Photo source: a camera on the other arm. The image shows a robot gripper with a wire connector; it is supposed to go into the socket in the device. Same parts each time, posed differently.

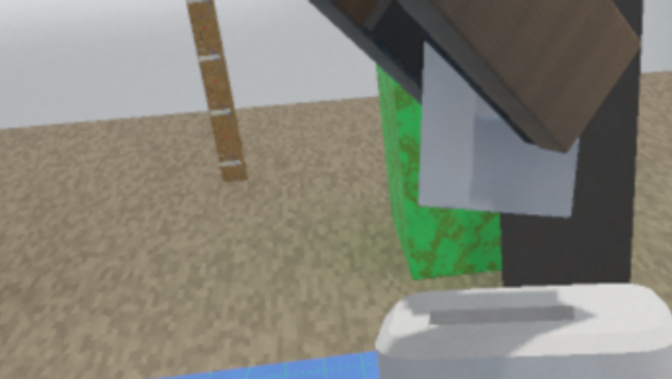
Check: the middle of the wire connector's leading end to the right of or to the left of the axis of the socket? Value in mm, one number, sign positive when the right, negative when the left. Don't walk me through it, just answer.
-0.2
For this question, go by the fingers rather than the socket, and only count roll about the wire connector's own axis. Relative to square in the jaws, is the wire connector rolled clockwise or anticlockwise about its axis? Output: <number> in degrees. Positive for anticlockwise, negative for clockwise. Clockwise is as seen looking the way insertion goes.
-31.5
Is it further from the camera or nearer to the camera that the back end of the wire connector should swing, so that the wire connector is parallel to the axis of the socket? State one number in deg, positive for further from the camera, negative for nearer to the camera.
-3.5

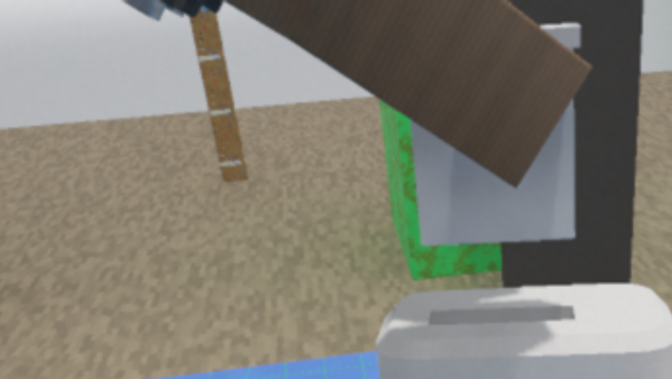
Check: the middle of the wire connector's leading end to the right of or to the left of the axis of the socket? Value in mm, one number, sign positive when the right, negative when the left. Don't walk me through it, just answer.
0.0
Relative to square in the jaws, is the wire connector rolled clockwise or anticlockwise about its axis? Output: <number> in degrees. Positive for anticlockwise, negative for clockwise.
-11.9
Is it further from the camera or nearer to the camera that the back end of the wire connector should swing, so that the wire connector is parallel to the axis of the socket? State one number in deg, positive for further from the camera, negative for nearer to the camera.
0.1

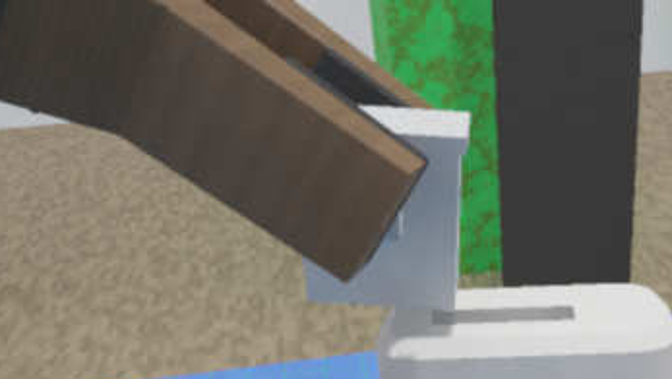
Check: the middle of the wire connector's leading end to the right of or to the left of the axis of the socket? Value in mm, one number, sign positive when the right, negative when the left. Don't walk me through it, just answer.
-14.5
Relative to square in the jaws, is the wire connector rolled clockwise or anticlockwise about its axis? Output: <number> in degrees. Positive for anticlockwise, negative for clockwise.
10.6
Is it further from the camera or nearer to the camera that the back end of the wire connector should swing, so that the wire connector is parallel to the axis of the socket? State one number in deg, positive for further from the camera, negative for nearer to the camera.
17.6

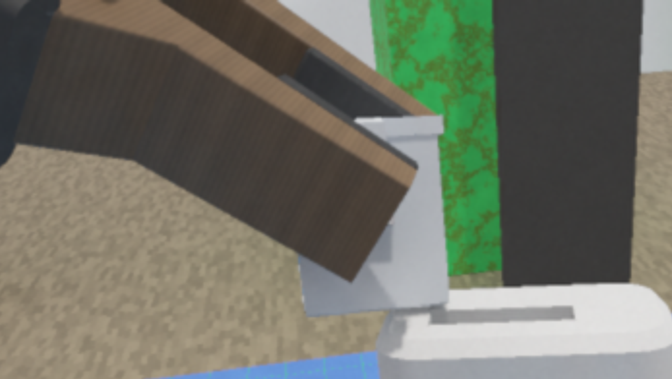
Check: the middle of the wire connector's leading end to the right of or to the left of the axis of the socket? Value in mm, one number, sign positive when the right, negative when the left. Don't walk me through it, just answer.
-15.7
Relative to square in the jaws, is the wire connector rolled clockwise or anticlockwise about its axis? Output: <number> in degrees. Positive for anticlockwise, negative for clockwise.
18.8
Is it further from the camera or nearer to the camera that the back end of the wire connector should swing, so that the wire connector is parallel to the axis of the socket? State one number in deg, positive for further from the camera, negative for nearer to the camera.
-10.2

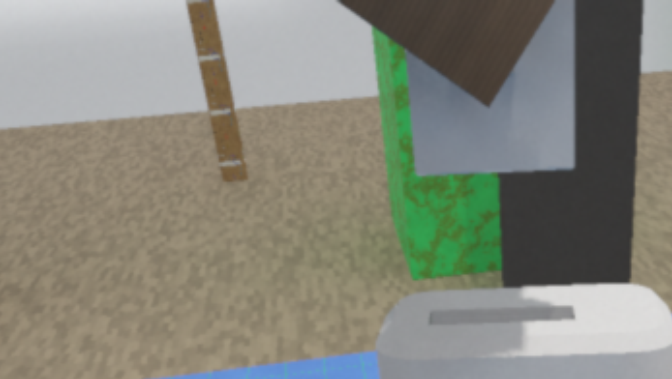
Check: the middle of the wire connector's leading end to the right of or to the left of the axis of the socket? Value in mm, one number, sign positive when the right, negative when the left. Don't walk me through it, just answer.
0.0
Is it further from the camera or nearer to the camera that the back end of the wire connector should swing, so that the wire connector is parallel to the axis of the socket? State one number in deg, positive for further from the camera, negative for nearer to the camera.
0.0

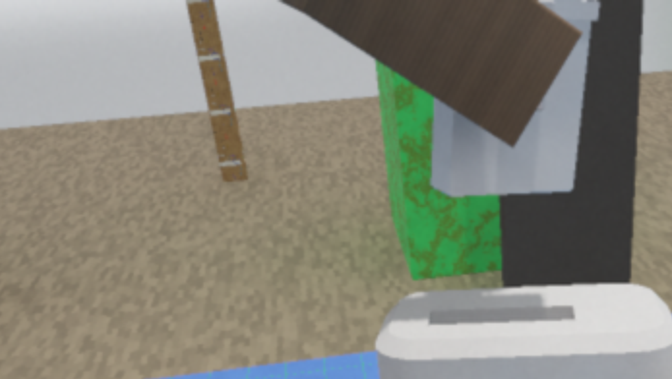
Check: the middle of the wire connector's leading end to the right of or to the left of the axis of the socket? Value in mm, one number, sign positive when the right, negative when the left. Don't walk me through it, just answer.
0.8
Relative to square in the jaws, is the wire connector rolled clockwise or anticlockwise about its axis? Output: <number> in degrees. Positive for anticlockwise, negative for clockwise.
29.2
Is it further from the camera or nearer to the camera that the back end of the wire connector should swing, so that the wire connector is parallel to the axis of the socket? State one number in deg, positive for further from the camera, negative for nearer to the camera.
0.4

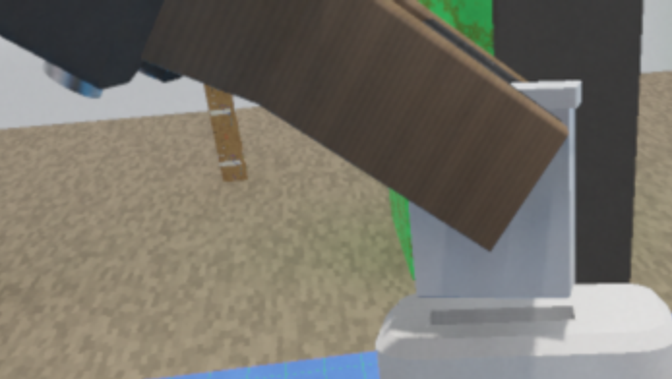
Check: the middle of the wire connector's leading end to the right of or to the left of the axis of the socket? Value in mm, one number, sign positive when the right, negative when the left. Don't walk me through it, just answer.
-0.5
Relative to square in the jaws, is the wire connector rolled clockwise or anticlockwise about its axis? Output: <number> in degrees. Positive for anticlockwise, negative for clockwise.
-8.3
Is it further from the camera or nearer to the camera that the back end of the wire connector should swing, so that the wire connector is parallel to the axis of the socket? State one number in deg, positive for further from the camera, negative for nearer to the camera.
0.0

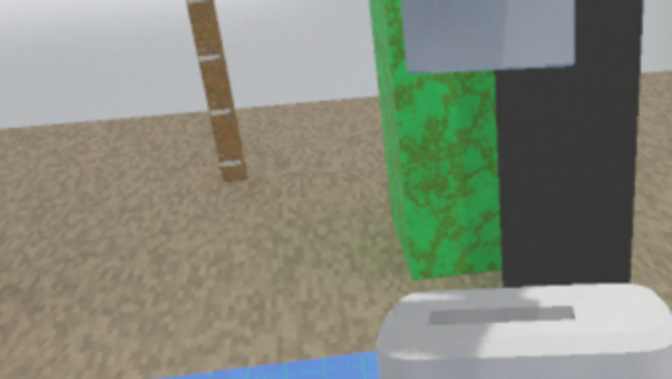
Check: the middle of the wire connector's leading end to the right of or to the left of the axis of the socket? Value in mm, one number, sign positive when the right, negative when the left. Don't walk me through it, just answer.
0.0
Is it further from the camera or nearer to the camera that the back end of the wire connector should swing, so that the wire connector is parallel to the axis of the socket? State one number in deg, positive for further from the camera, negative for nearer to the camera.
0.0
